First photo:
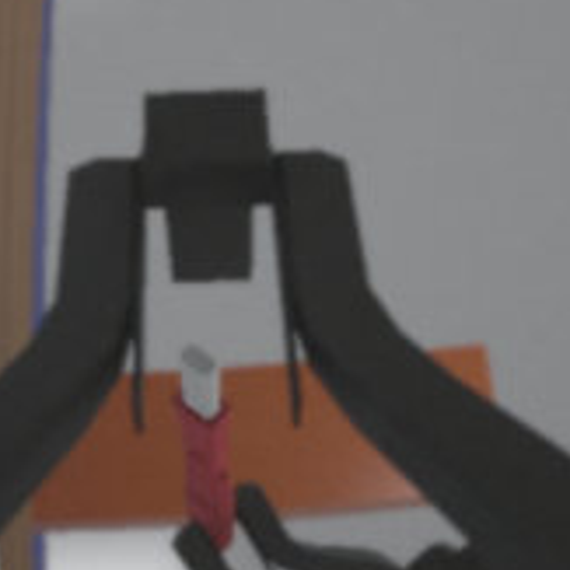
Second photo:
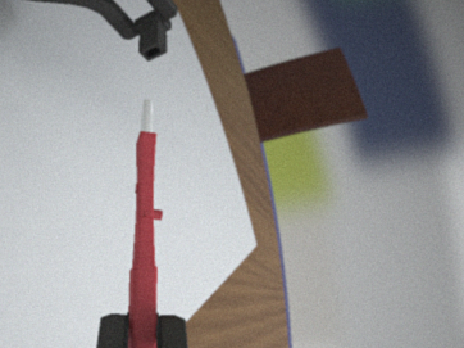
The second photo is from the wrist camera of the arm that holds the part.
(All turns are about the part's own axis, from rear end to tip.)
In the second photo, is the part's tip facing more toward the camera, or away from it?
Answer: away

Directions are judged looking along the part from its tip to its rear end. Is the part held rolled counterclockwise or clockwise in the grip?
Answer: counterclockwise

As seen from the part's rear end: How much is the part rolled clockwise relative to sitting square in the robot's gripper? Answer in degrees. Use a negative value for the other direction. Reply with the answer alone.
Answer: 12
